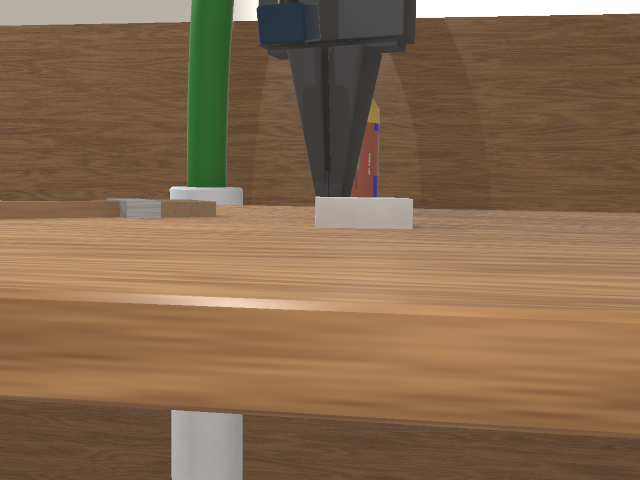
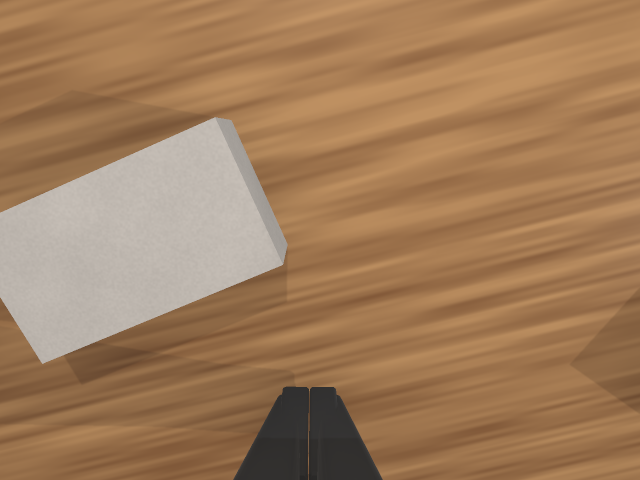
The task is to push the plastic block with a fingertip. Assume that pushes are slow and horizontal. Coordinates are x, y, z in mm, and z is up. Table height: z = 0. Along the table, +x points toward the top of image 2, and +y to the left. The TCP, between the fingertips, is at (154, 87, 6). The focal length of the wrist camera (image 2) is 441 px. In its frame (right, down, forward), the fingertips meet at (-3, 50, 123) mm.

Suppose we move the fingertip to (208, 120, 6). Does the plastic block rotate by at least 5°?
Yes
